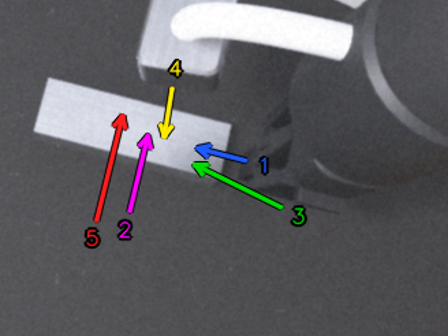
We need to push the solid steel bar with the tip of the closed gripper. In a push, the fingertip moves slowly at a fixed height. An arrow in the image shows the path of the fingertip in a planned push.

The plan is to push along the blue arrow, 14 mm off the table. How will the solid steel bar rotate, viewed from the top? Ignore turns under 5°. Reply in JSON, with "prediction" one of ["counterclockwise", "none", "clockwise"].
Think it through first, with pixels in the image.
The push goes from (245, 160) to (197, 148).
In the image, it goes mostly left.
The center of mass is at (129, 132).
The push's line passes through the center of mass.
Pushing left, through the center of mass, slides it with almost no turn.
Answer: {"prediction": "none"}
